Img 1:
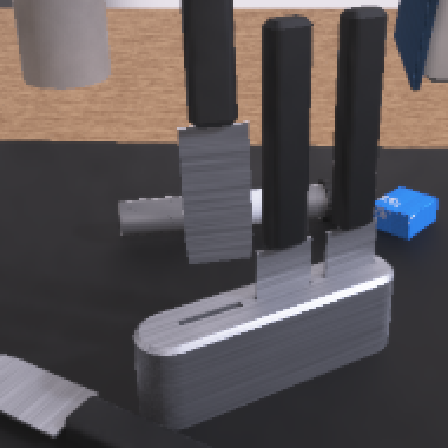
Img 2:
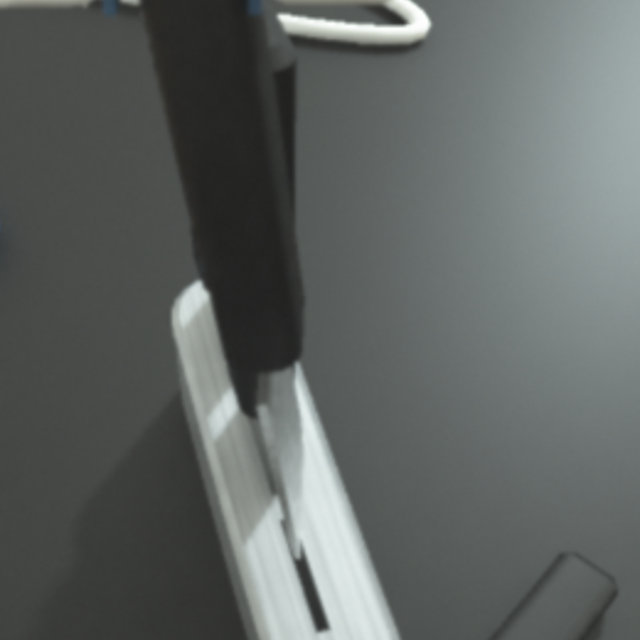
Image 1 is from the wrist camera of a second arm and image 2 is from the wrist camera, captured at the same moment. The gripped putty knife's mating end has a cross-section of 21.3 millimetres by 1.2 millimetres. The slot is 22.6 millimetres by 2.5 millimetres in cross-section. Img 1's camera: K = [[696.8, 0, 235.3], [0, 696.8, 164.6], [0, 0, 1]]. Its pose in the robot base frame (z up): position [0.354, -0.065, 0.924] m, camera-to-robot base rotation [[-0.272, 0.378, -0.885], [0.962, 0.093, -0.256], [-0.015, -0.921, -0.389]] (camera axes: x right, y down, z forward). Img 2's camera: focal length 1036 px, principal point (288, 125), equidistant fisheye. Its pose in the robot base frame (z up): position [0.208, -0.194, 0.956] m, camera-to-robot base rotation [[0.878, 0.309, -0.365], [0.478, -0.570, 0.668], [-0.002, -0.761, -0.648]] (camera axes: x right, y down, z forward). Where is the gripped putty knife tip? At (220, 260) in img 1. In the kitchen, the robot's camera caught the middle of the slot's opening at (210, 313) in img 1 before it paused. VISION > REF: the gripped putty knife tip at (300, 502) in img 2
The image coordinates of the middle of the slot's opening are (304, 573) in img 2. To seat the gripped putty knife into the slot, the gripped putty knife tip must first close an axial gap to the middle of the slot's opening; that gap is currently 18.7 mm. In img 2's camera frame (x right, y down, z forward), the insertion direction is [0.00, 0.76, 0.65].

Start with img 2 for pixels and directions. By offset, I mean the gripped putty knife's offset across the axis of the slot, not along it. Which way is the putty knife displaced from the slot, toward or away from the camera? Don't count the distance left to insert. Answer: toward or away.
away
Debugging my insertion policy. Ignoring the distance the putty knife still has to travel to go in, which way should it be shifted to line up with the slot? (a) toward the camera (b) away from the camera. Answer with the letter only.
a
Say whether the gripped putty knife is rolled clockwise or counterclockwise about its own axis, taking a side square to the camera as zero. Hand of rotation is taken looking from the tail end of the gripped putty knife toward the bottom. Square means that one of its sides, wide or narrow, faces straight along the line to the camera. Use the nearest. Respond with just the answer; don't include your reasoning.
clockwise
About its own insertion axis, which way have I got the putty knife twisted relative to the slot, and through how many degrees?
Clockwise, through 18 degrees.
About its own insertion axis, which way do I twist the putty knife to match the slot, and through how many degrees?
Counterclockwise, through 18 degrees.
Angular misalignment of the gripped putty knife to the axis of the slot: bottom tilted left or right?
right
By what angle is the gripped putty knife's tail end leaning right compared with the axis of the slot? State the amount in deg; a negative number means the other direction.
-6
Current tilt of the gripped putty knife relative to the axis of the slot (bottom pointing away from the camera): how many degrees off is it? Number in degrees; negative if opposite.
0
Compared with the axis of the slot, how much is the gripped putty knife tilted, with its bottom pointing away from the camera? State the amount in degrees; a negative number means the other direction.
0
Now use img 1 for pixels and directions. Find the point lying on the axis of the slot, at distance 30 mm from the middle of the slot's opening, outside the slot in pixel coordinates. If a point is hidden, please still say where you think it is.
(208, 231)
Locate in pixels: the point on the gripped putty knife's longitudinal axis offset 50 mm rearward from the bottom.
(212, 105)
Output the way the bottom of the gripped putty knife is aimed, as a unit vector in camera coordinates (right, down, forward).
[0.04, 0.95, 0.30]
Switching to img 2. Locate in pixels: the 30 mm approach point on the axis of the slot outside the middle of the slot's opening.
(306, 488)
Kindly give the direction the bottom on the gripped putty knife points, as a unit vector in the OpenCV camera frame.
[0.10, 0.75, 0.65]
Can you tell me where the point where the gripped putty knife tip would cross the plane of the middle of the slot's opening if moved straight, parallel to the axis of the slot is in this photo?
(299, 554)
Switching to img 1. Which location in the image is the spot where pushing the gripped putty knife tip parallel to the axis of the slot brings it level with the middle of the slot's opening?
(221, 310)
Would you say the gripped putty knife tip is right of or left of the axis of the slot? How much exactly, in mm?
right, 4 mm
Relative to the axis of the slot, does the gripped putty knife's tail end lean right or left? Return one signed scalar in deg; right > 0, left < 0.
-1
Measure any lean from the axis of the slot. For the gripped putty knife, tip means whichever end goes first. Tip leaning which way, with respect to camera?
Toward the camera.
